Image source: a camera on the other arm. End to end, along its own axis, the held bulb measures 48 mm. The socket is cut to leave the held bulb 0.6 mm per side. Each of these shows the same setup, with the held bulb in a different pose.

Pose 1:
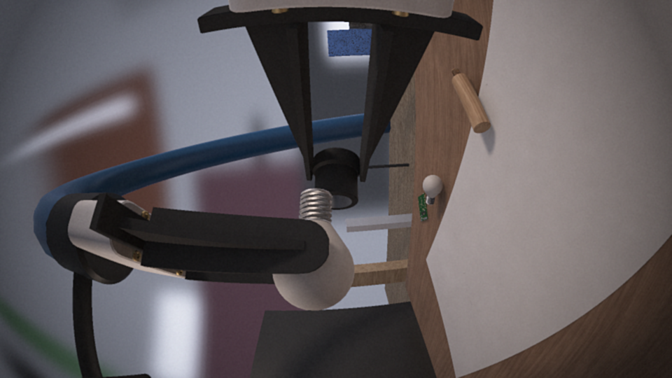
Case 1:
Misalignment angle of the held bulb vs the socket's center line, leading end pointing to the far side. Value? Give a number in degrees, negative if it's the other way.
0

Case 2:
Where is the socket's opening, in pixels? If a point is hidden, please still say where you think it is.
(336, 201)

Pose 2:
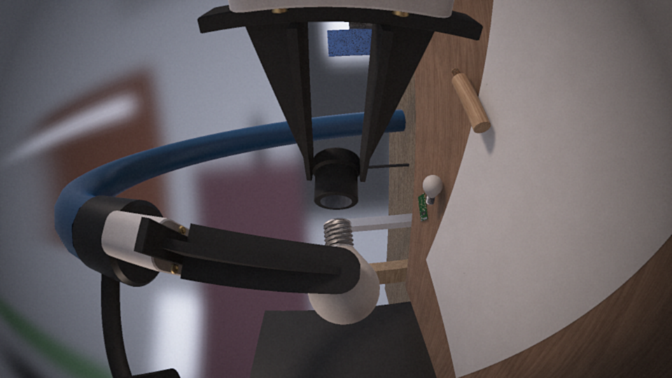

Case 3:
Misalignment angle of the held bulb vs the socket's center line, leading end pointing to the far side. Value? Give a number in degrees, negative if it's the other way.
5

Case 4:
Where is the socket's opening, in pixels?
(336, 201)
